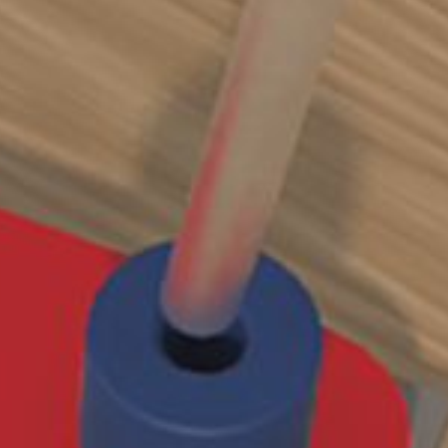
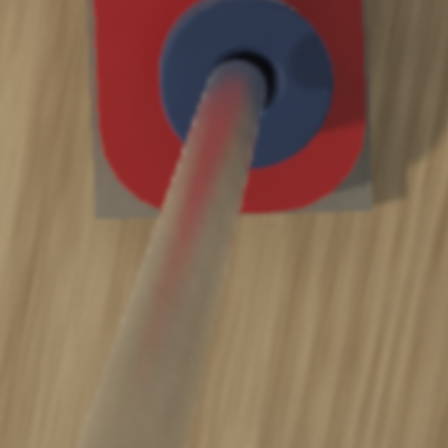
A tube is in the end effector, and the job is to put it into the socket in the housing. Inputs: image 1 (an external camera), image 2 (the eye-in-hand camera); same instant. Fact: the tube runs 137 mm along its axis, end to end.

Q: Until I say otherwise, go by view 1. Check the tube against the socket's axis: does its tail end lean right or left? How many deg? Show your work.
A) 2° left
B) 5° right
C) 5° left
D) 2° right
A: Tip at (200, 299)
30 mm back along its center line: (253, 131)
If it were straight, that would be at (224, 76)
The difference has a component of 35.1 px right
At about 13.28 px/mm, that's 35.1 / 13.28 = 2.6 mm
Its tail end leans asin(2.6 / 30) = 5° that way, so its tip points left
Answer: B
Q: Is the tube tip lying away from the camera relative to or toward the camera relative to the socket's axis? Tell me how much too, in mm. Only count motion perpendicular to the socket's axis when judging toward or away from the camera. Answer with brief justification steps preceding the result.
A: Tip at (200, 299), socket at (204, 332)
Gap along the axis ≈ 6.7 mm
Pushed straight in, it lands at (195, 344)
Its miss has a component of 13.5 px toward the camera
Scale that way ≈ 10.1 px/mm
Offset = 13.5 / 10.1 = 1.3 mm
Answer: Toward, 1.3 mm
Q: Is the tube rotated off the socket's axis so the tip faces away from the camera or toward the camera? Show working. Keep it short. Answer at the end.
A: If it were straight, the tube would be seen about 34° from end-on
It's seen about 26° from end-on
Its tail end leans 34 - 26 = 8° toward the camera, so its tip points away from the camera
Answer: Away
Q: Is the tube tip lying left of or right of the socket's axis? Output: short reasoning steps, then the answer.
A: Tip at (200, 299), socket at (204, 332)
Gap along the axis ≈ 6.7 mm
Pushed straight in, it lands at (195, 344)
Its miss has a component of 7.4 px left
Scale that way ≈ 12.15 px/mm
Offset = 7.4 / 12.15 = 0.6 mm
Answer: Left
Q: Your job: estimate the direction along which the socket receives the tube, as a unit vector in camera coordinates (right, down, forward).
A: [-0.02, 0.52, 0.86]
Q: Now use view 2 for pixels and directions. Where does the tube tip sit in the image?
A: (236, 89)
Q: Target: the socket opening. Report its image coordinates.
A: (246, 84)
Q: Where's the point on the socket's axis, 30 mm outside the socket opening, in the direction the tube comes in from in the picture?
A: (262, 117)
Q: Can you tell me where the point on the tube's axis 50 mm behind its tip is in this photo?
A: (195, 230)
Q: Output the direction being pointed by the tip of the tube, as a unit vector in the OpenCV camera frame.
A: [0.19, -0.23, 0.95]
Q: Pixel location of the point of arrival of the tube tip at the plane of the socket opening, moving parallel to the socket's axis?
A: (233, 83)
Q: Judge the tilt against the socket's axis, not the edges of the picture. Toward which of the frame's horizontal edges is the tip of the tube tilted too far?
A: Toward the top edge
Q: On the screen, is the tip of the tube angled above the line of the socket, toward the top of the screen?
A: Yes
